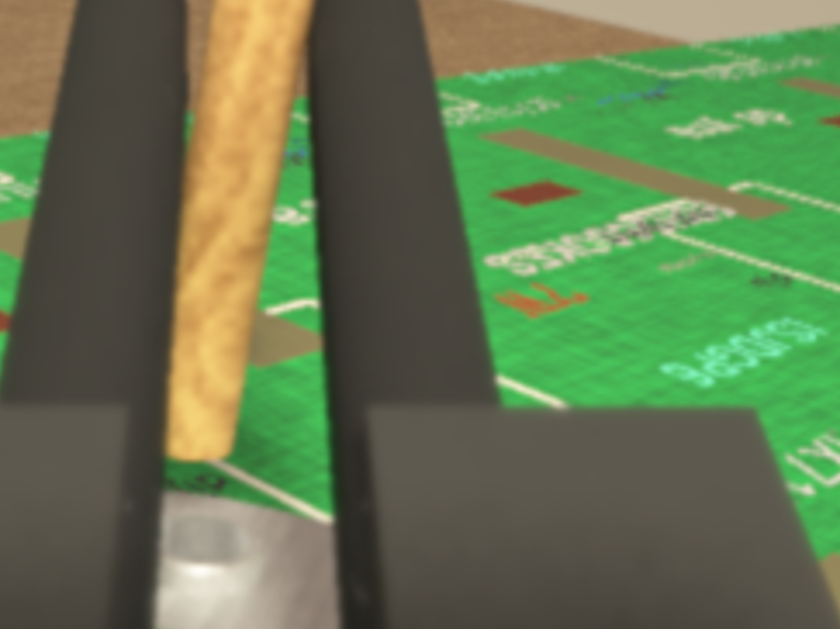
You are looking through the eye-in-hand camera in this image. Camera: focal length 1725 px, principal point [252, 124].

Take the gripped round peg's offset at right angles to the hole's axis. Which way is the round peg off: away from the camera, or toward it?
away
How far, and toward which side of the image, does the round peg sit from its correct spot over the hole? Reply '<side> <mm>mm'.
left 2mm
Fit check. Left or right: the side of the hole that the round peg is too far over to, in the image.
Left
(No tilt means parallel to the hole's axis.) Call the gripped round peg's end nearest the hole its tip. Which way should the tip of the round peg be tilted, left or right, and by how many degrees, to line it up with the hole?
Right, 4 degrees
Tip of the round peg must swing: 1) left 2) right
2
